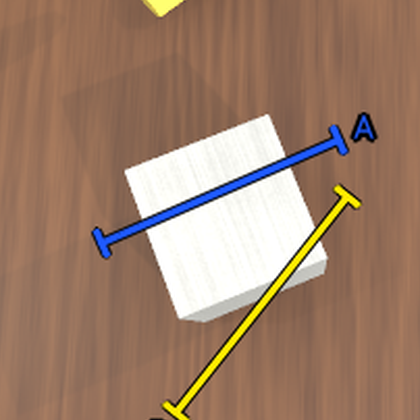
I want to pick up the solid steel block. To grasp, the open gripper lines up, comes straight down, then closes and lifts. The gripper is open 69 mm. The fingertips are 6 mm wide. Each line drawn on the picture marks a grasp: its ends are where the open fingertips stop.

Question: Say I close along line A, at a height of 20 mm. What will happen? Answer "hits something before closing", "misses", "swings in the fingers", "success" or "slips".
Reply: success
